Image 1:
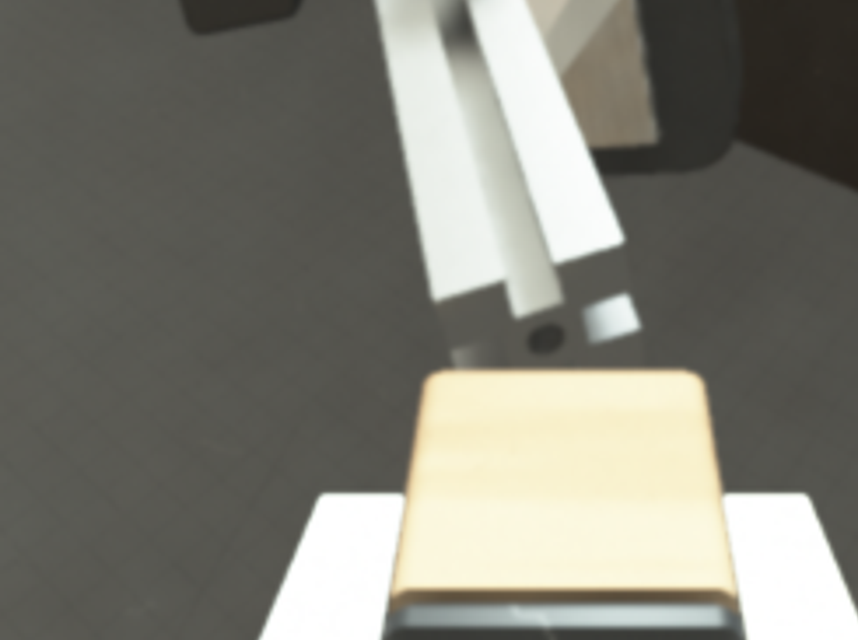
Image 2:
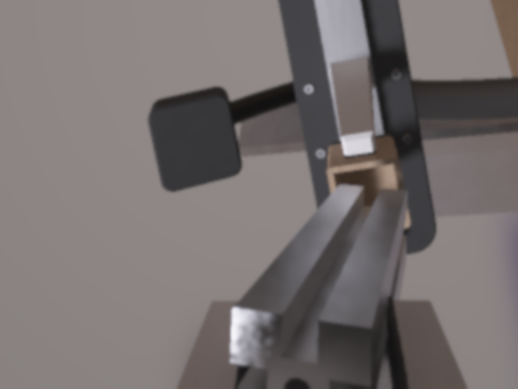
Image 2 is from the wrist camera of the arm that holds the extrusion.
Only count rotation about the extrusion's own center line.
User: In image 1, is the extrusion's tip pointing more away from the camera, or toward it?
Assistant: toward

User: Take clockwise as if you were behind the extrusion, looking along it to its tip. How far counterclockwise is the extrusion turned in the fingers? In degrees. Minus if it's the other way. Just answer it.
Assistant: -3
